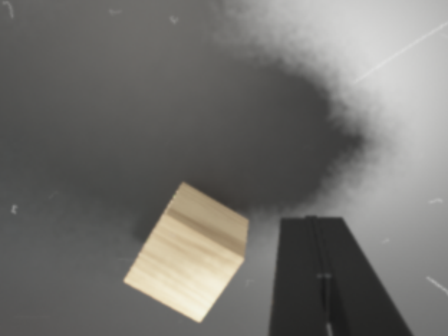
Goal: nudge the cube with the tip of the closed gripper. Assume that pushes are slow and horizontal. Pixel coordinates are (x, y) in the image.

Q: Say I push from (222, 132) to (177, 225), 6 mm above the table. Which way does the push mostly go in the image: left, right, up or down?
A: down

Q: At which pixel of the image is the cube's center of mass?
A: (190, 248)

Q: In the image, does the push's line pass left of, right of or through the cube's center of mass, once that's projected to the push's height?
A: Left of it

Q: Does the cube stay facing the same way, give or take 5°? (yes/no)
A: no
